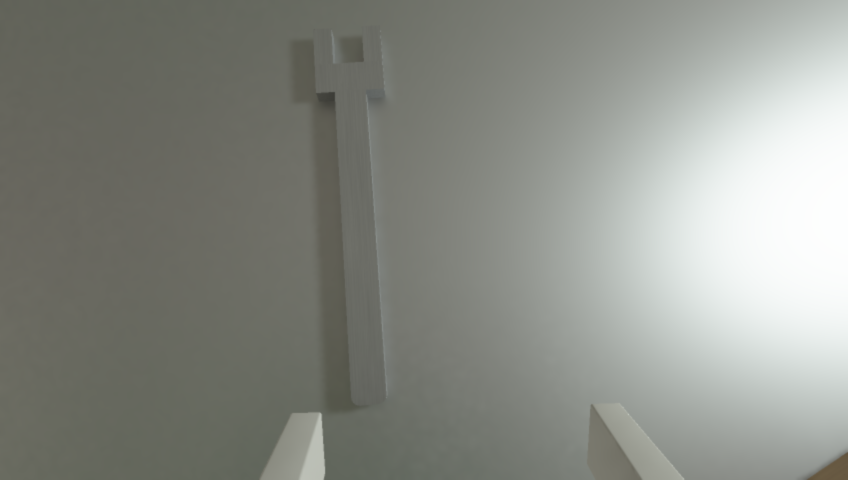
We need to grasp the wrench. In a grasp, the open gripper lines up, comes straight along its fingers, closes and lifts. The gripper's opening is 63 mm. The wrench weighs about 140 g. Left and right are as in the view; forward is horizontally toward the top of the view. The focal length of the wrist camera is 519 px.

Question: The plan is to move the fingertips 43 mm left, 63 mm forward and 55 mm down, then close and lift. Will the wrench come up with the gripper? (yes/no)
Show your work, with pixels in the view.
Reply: Open fingertips: (236, 234) and (410, 230)
Their height above the table: 23 mm
Way in: clear.
Between the pads: nothing. They close 14 mm short of it.
Answer: no
